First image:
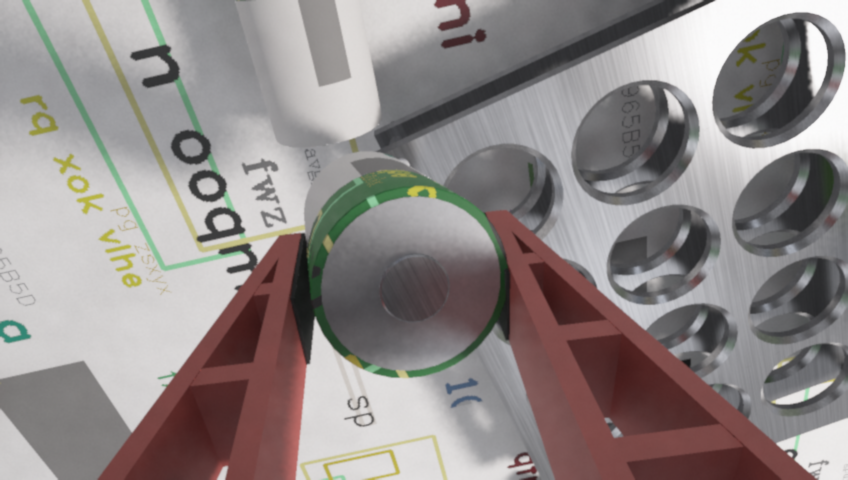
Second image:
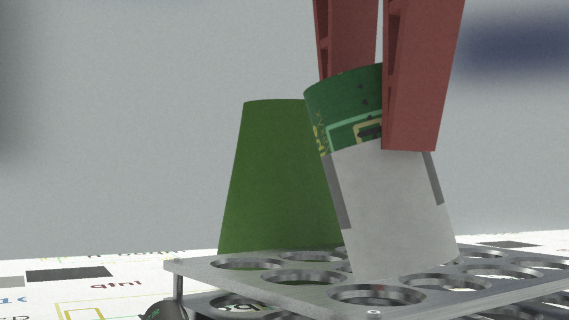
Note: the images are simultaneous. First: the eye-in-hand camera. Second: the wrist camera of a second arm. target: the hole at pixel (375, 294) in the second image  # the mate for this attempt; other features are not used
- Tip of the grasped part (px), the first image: (367, 214)
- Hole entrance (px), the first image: (501, 204)
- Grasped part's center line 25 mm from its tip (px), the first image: (381, 236)
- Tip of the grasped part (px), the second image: (406, 266)
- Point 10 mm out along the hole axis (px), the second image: (375, 267)
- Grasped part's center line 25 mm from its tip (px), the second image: (384, 188)
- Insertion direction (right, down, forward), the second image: [-0.01, 1.00, -0.01]
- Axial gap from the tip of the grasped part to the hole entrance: 17.5 mm
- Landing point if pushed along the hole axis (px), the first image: (366, 187)

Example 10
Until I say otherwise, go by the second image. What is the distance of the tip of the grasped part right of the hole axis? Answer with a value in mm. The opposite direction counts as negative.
10.4

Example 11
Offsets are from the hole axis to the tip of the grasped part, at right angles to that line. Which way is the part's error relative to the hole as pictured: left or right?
Right

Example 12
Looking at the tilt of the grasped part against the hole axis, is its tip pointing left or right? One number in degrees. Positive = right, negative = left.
16.1

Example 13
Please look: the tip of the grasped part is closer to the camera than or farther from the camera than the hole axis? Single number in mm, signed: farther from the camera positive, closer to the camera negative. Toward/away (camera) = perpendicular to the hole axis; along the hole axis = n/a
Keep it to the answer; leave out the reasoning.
-39.5

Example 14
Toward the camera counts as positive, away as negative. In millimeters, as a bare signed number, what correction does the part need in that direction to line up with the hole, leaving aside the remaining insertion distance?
-39.5

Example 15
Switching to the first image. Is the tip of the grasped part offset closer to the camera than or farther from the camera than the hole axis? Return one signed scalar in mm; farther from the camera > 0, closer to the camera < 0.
-17.2

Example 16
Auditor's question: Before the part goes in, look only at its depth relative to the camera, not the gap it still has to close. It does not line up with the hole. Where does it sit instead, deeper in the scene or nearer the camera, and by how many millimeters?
Nearer the camera, 17.2 mm
